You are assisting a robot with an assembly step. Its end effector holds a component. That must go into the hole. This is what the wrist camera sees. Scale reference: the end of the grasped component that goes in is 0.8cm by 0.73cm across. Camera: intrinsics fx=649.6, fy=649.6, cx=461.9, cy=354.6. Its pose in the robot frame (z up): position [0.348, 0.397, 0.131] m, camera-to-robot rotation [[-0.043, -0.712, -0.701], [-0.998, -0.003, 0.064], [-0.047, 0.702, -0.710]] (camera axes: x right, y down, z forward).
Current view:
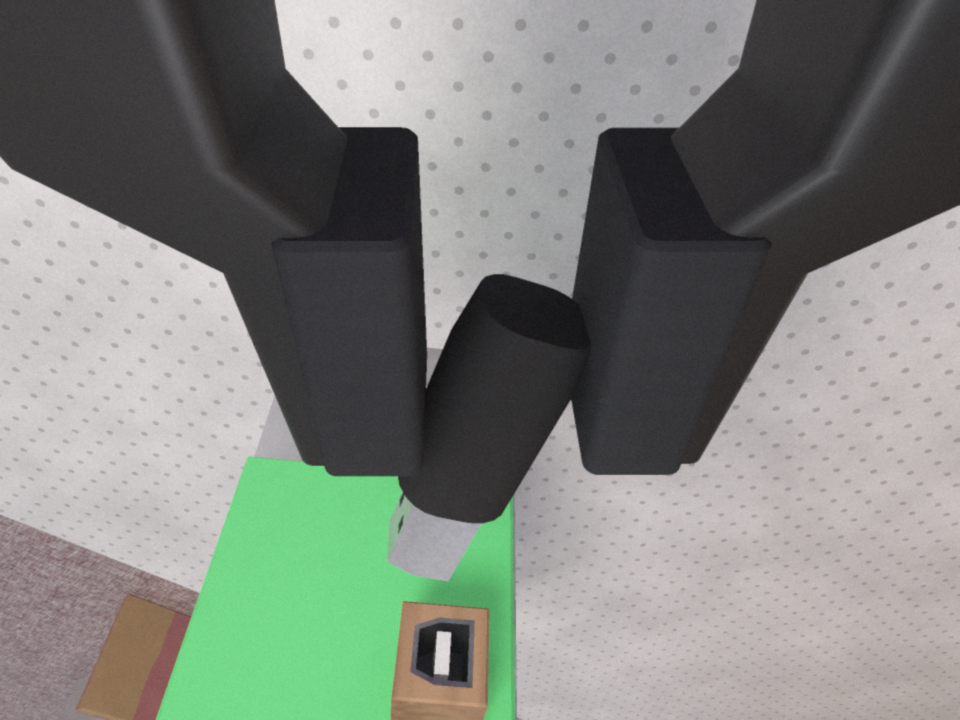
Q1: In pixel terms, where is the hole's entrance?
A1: (443,650)
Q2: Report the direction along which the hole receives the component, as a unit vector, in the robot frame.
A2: [-0.99, 0.13, 0.00]
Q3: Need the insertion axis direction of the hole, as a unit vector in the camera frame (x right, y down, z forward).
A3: [-0.09, 0.71, 0.70]
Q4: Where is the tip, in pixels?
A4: (417,547)
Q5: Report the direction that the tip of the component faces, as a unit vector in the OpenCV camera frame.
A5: [-0.34, 0.76, 0.56]
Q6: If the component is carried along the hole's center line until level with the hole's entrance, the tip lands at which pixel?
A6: (408,653)
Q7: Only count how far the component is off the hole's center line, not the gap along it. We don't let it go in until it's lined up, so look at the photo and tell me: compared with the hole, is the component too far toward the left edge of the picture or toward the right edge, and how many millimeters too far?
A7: Toward the left edge, 5.2 mm
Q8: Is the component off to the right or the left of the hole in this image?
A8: The left
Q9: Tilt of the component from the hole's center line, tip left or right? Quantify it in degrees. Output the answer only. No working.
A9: 14° left
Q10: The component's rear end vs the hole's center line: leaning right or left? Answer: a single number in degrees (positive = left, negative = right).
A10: -14
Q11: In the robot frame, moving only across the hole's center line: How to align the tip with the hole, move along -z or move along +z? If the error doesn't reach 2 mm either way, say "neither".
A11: neither
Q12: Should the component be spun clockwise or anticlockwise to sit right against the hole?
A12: clockwise
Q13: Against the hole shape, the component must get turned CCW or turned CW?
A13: CW
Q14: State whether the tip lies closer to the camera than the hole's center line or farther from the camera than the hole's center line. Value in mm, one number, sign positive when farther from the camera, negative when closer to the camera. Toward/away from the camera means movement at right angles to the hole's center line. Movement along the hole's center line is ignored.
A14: -1.2
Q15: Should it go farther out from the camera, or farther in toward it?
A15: Farther out from the camera, 1.2 mm.
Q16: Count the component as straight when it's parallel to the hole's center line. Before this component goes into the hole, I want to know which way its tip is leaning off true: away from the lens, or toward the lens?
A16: Toward the lens
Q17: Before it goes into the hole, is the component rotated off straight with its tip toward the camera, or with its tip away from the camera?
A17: It's rotated with its tip toward the camera.
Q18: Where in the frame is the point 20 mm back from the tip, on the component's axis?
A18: (477,429)
